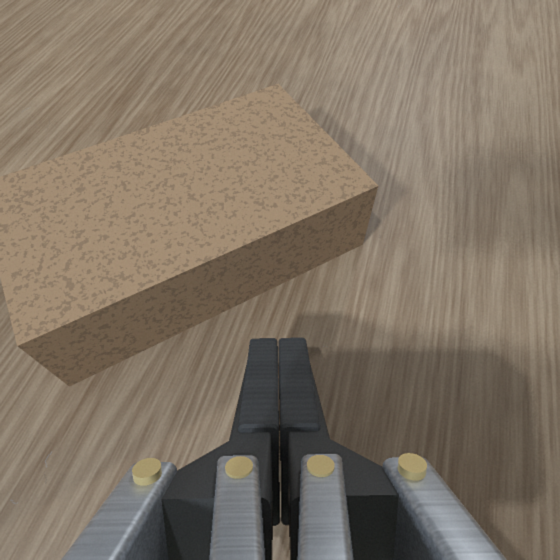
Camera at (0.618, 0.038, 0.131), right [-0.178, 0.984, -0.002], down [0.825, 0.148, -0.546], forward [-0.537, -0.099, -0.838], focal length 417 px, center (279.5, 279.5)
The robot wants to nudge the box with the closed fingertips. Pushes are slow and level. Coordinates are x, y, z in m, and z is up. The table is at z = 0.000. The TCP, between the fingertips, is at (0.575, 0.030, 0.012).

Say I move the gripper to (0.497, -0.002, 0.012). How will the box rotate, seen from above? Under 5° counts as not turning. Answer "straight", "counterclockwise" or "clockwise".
counterclockwise

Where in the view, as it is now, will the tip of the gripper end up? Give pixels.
(235, 179)

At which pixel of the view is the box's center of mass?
(186, 217)

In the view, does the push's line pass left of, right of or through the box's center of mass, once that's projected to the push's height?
Right of it
